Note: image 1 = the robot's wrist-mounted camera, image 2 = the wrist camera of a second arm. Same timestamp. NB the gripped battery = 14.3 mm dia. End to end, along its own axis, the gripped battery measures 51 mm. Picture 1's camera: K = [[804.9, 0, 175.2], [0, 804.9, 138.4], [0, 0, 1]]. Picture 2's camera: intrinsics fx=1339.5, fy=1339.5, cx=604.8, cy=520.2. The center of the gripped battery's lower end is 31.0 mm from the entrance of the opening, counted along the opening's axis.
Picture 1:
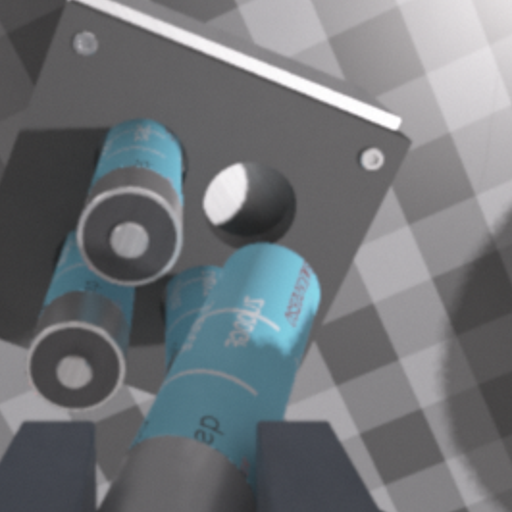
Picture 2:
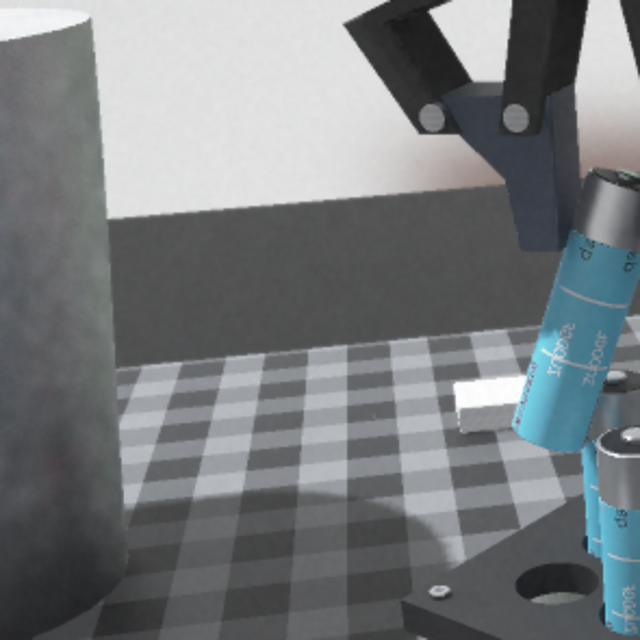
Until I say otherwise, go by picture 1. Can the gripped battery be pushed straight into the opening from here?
Not yet. Swing the gripped battery's tail end 20° right and 3° to the near side, pivoting on its leading end. Move the gripped battery 1.2 mm to the near side. Then slide it straight in.

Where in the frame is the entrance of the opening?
(250, 207)

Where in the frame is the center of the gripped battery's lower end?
(270, 286)

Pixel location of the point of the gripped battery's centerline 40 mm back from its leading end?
(185, 496)

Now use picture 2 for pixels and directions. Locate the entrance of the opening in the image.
(557, 582)

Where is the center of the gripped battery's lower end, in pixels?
(547, 436)

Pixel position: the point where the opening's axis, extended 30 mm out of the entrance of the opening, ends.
(546, 444)

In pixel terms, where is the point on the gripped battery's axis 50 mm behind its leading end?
(627, 180)

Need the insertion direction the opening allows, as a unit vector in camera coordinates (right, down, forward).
[0.05, 0.89, 0.45]

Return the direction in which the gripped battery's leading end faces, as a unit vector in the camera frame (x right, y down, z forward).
[-0.30, 0.88, 0.38]

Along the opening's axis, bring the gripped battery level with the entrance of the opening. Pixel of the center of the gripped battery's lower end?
(558, 579)

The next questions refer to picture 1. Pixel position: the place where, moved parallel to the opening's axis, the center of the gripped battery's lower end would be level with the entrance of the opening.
(250, 213)

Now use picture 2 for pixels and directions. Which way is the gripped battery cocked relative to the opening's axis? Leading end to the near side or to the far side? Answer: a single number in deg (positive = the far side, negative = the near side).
-2

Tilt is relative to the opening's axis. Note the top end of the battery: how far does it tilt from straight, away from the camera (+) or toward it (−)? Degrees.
2°
